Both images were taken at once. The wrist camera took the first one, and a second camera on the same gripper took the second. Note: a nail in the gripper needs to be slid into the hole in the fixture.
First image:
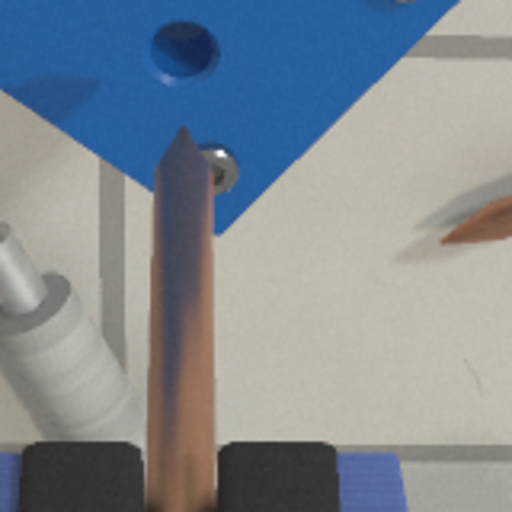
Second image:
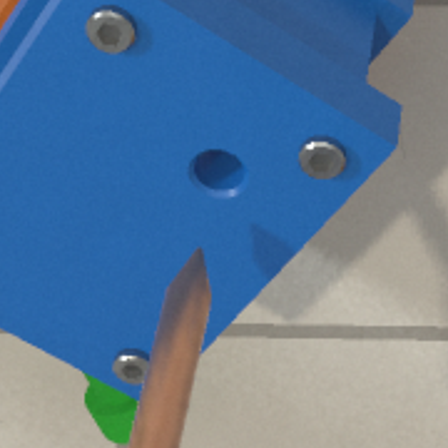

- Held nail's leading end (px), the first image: (183, 130)
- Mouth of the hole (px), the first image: (181, 53)
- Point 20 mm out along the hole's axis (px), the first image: (180, 184)
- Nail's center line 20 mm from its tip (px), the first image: (182, 277)
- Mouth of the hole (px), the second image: (218, 174)
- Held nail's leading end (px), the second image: (199, 249)
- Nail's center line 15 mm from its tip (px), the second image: (175, 355)
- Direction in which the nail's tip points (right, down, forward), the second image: [0.12, -0.72, 0.68]
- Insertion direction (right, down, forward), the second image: [0.12, -0.72, 0.68]
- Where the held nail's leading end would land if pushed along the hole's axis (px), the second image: (217, 172)
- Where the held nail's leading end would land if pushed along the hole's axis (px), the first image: (183, 52)
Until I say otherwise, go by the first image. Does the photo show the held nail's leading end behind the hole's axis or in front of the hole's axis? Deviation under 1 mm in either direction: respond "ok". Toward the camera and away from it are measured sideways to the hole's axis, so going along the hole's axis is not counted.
ok
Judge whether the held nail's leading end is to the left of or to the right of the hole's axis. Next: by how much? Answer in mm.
0 mm
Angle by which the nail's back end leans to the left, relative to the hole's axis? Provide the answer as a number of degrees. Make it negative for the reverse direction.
0
